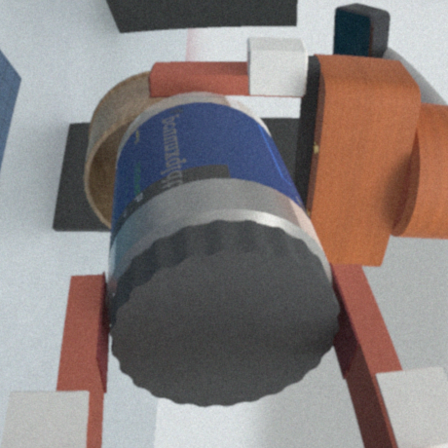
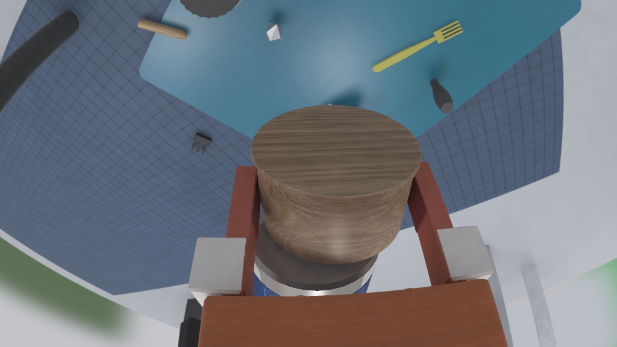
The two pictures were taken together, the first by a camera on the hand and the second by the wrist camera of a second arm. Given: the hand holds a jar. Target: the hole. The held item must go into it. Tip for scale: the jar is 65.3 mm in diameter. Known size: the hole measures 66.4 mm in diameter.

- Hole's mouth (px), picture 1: [166, 183]
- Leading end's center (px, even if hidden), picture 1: [196, 164]
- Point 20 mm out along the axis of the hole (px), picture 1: [167, 210]
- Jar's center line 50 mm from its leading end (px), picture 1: [209, 236]
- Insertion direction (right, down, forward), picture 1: [-0.03, -0.70, 0.72]
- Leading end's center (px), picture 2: [314, 231]
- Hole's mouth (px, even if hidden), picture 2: [333, 208]
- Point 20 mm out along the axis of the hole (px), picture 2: [331, 234]
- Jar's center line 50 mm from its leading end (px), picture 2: [309, 287]
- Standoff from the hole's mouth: 3 mm
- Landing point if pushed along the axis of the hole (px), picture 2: [314, 227]
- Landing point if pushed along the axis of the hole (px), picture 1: [195, 160]

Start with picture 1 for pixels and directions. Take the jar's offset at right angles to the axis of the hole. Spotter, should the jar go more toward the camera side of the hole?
No

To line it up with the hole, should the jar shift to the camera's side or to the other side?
the other side

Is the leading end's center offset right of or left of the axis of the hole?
Right

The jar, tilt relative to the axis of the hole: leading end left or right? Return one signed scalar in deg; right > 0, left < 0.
-0.7

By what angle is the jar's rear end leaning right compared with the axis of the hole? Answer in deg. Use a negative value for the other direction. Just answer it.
+0.7

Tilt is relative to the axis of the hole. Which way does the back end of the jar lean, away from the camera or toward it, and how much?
Toward the camera, 2.6 degrees.
